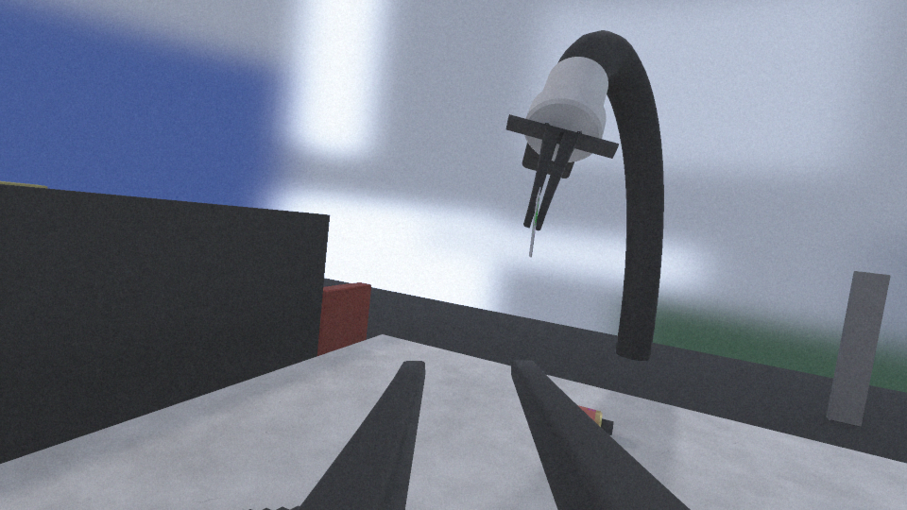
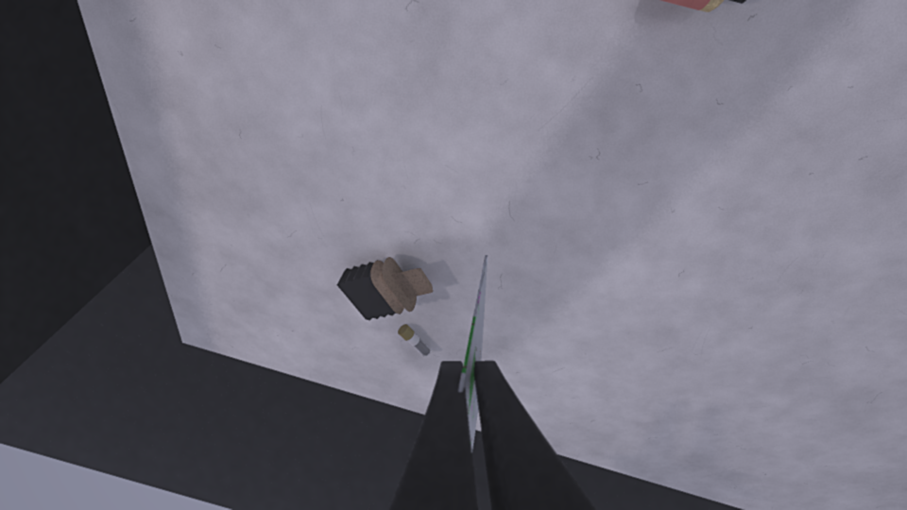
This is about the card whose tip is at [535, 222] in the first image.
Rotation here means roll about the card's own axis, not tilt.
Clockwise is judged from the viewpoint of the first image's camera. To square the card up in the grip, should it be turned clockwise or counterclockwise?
Clockwise

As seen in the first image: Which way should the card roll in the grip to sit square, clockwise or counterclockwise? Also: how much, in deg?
Clockwise, 10°
